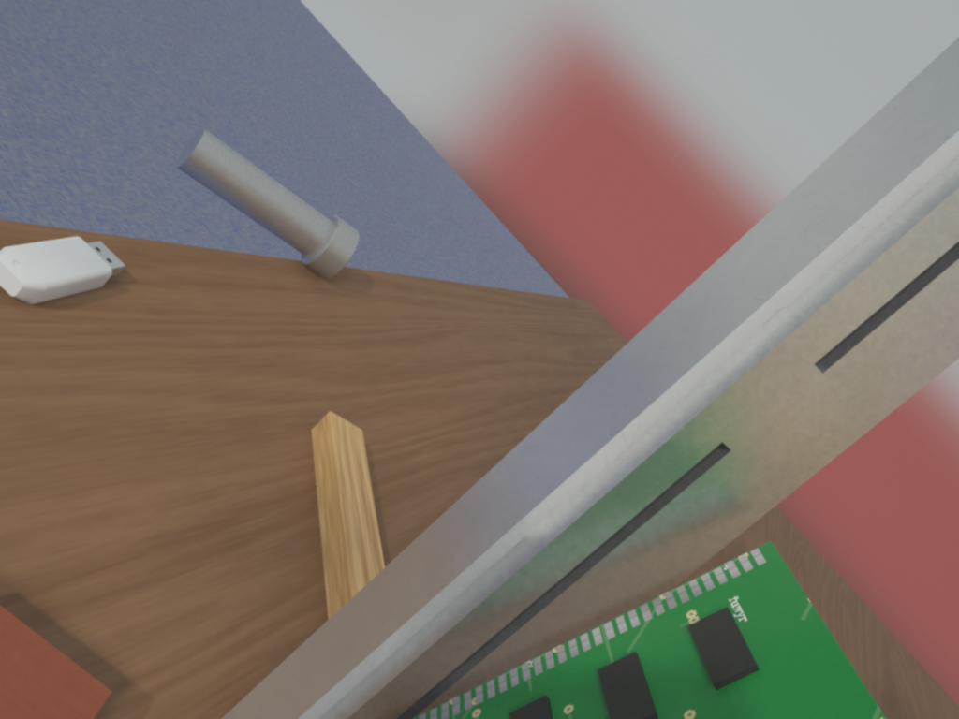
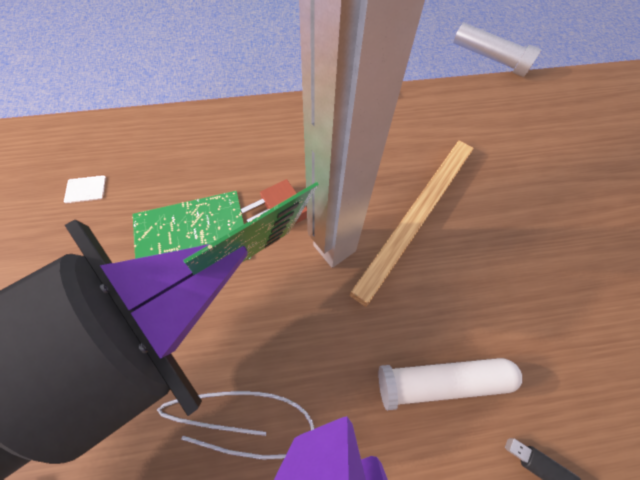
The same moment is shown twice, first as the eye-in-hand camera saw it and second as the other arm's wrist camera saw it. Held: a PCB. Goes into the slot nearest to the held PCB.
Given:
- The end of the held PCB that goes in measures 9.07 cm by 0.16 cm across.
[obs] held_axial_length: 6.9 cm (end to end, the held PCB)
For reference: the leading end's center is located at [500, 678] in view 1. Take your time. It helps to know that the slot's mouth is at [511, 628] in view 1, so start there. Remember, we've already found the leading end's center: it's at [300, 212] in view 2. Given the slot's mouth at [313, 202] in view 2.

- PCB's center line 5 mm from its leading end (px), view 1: [502, 701]
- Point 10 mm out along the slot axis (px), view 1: [512, 672]
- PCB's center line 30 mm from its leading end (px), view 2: [257, 238]
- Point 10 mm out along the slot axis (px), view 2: [299, 211]
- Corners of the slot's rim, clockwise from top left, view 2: [311, 152], [314, 155], [314, 236], [312, 233]
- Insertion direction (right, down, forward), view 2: [0.80, -0.54, 0.27]
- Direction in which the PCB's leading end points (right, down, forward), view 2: [0.79, -0.52, 0.33]
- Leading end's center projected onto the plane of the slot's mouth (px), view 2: [313, 204]
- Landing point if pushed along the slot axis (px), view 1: [499, 637]

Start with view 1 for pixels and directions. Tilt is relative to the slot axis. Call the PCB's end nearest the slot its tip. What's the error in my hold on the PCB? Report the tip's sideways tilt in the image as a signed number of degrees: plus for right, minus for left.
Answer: -3°

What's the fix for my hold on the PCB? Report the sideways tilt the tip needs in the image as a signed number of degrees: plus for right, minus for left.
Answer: 3°

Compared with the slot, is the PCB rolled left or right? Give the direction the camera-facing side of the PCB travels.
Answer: Right

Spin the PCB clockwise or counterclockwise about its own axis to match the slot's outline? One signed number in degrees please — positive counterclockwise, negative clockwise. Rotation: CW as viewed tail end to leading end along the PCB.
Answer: 17

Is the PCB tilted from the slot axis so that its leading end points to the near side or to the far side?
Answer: Far side

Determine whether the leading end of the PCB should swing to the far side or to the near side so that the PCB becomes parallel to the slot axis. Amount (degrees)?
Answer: Near side, 2 degrees

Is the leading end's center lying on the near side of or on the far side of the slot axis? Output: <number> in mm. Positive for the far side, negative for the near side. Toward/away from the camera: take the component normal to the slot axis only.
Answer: 1.7
